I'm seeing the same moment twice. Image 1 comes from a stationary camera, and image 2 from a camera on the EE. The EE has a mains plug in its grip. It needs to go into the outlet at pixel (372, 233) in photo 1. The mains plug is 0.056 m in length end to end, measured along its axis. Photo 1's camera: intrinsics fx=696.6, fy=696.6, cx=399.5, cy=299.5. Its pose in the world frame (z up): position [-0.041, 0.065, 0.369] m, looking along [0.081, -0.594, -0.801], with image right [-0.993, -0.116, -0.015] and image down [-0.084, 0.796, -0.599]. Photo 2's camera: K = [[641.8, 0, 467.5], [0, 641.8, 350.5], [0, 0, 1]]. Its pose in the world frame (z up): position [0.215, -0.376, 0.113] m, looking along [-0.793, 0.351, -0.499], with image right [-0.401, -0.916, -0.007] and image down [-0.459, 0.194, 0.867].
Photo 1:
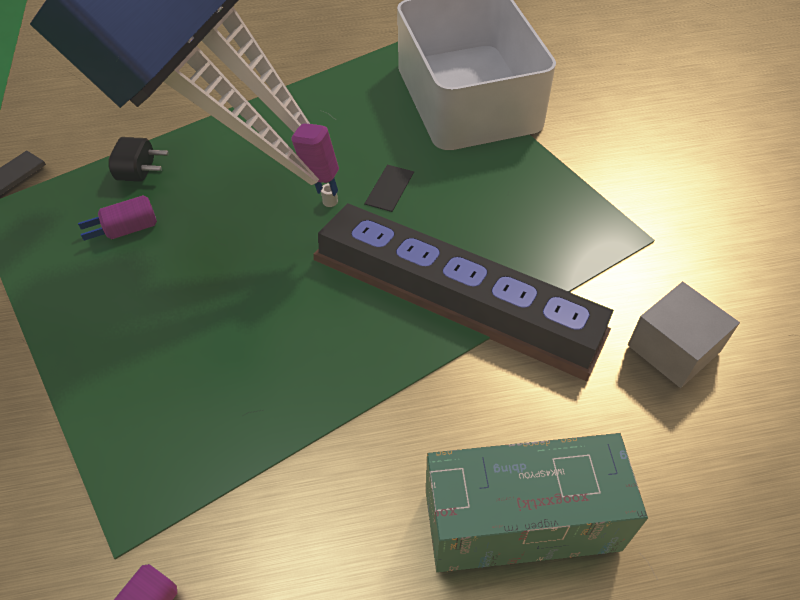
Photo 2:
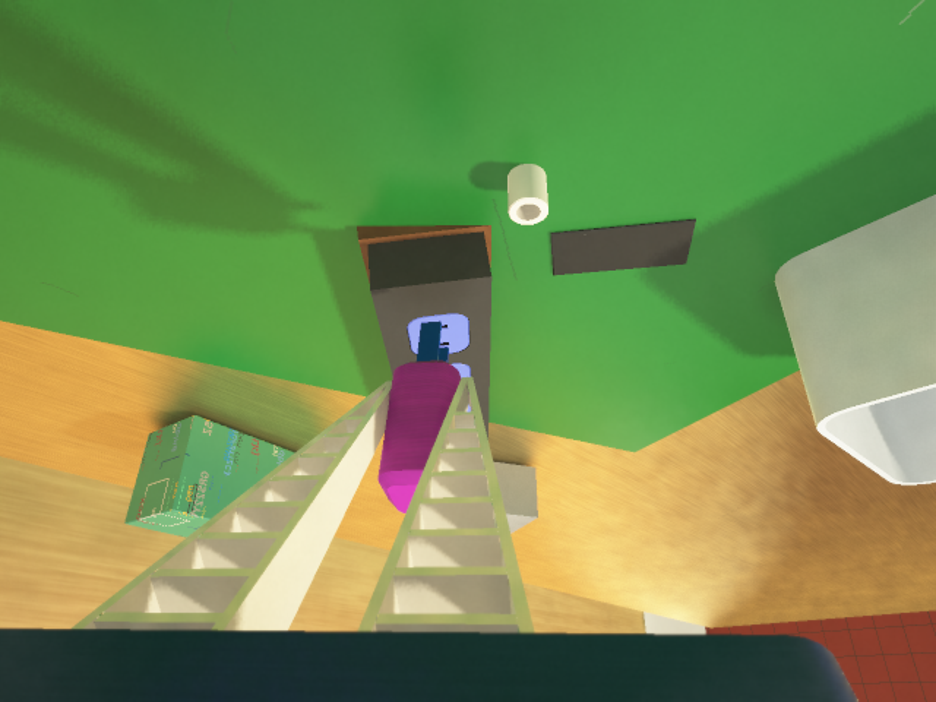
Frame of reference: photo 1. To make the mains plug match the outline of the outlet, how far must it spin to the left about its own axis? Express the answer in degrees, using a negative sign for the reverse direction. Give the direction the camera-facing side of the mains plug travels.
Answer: 7

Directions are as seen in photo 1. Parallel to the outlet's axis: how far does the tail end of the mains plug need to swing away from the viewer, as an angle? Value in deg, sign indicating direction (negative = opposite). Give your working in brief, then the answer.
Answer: Tip at (328, 192)
50 mm back along its center line: (310, 138)
If it were straight, that would be at (326, 134)
The difference has a component of 2.8 px toward the viewer
At about 0.83 px/mm, that's 2.8 / 0.83 = 3.4 mm
Its tail end leans asin(3.4 / 50) = 4° that way, so its tip points away from the viewer
So: 4

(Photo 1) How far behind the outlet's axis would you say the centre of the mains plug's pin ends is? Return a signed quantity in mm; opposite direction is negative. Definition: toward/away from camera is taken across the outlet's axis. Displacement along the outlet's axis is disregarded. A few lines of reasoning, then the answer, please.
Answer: Photo 1: tip at (328, 192), outlet at (372, 233)
Photo 2: tip at (435, 335), outlet at (439, 336)
Let g be the gap along the axis, d the offset away from photo 1's camera, and s the offset to the right in photo 1
s ≈ -33.0 mm
In photo 1 it looks 28.8 mm out along the axis: 0.75 g + 0.66 d + 0.03 s = 28.8
In photo 2 it looks -0.3 mm out along the axis: 0.85 g - 0.27 d + 0.44 s = -0.3
Solving: g = 22.8 mm, d = 19.2 mm
So: 19.2
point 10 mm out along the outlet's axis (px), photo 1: (373, 222)
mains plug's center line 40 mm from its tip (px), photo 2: (424, 446)
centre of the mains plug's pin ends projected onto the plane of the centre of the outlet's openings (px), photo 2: (428, 277)
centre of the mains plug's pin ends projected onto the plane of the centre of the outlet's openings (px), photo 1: (328, 216)
